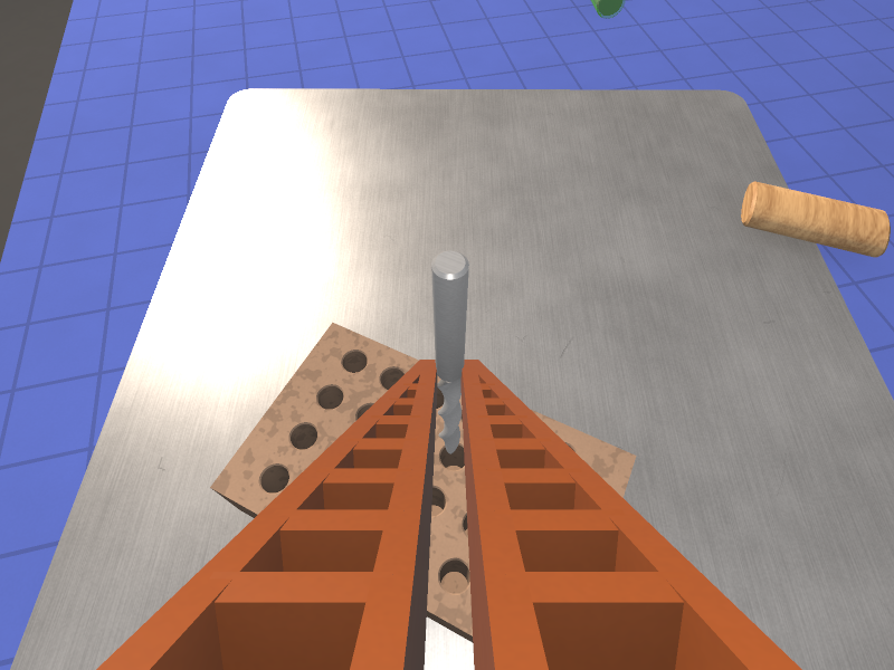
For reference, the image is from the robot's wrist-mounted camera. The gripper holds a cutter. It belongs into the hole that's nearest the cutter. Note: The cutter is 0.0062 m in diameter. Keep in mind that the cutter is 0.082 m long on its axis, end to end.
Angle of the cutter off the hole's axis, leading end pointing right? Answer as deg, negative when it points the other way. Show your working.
Leading end at [449, 443]
50 mm back along its center line: [449, 359]
If it were straight, that would be at [449, 359]
The difference has a component of 0.2 px right
At about 4.67 px/mm, that's 0.2 / 4.67 = 0.0 mm
Its top leans asin(0.0 / 50) = 0° that way
Answer: 0
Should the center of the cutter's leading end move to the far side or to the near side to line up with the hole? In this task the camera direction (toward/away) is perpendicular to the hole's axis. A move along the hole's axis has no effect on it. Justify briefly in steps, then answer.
Leading end at [449, 443], hole at [454, 456]
Gap along the axis ≈ 4.6 mm
Pushed straight in, it lands at [449, 449]
Its miss has a component of 7.1 px to the far side
Scale that way ≈ 3.21 px/mm
Offset = 7.1 / 3.21 = 2.2 mm
Answer: Near side
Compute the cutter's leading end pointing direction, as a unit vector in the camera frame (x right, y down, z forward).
[0.00, 0.54, 0.84]
